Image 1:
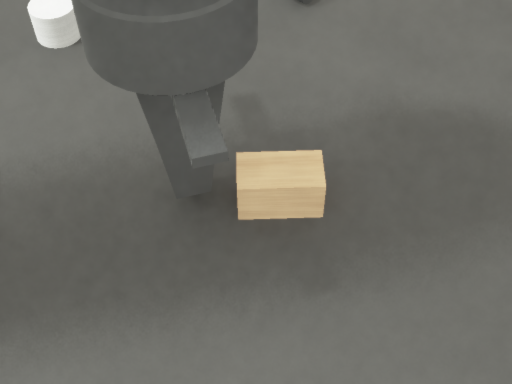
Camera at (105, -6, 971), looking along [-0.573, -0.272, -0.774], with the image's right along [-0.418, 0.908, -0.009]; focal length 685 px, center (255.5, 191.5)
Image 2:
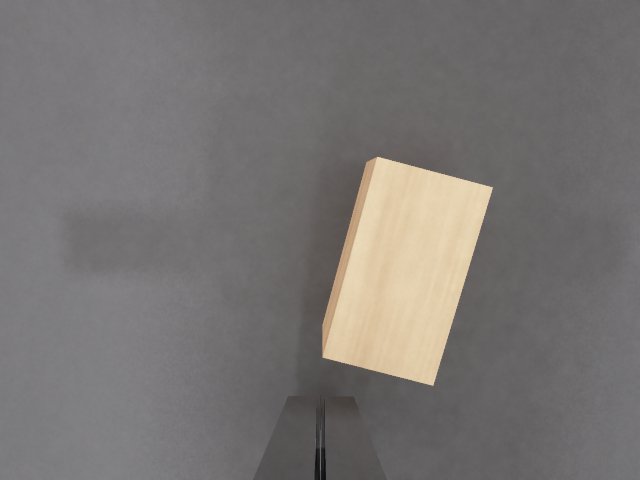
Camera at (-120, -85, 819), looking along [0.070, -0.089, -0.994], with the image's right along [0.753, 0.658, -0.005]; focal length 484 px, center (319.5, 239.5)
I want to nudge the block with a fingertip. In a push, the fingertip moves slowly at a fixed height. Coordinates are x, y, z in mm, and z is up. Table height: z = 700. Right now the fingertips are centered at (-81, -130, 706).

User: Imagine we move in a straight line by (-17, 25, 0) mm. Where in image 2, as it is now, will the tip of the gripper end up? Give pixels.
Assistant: (334, 308)

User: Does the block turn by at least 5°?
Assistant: Yes.
